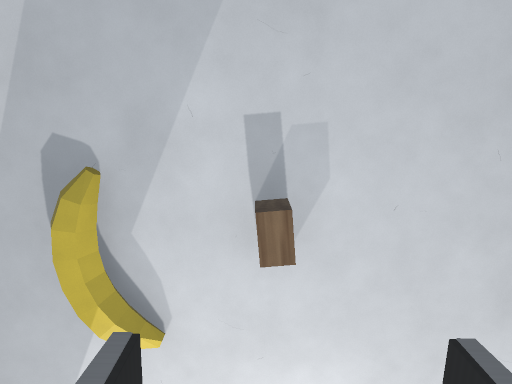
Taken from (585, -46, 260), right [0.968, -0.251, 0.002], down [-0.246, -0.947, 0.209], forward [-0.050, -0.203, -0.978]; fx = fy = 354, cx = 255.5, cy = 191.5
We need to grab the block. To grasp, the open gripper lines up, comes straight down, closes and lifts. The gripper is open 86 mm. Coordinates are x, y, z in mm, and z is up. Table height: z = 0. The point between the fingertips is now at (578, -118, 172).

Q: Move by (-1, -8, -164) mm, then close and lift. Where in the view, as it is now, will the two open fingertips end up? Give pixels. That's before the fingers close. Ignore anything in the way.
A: (213, 224) and (329, 226)

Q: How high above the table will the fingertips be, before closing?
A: 8 mm

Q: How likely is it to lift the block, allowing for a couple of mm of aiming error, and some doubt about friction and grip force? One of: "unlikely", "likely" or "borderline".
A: likely
